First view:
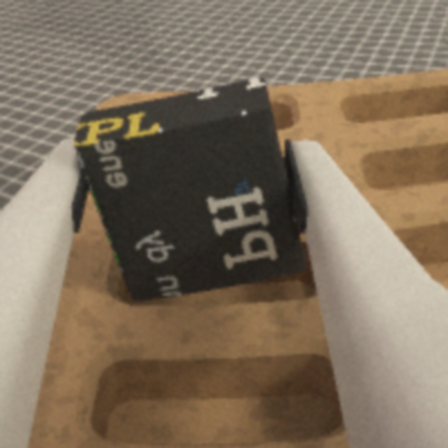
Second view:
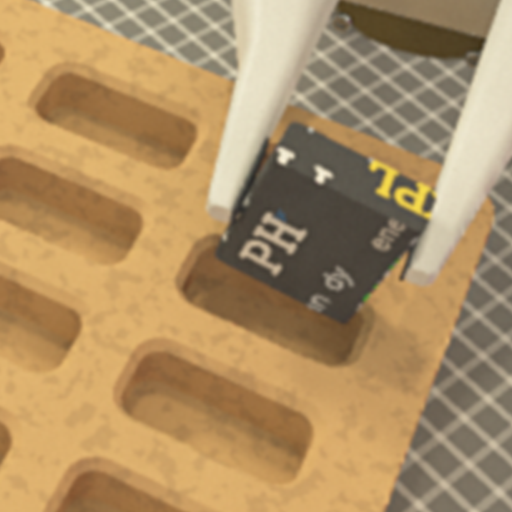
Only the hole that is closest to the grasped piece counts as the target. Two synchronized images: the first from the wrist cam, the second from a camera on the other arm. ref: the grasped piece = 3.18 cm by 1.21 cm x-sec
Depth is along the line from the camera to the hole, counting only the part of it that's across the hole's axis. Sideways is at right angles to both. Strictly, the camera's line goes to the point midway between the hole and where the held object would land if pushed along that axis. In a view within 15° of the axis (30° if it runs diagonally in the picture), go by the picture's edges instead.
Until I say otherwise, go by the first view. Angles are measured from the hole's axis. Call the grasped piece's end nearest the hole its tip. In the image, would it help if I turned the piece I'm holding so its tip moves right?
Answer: No

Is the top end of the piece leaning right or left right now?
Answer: Left

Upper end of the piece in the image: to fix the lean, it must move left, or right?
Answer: right

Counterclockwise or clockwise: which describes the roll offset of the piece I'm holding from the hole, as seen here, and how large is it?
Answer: Counterclockwise, 3°.

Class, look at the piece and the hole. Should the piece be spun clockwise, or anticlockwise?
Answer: clockwise

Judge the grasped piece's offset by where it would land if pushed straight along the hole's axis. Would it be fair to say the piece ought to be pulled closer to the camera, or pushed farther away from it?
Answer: pushed

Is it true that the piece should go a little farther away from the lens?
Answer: Yes

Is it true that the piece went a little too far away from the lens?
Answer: No
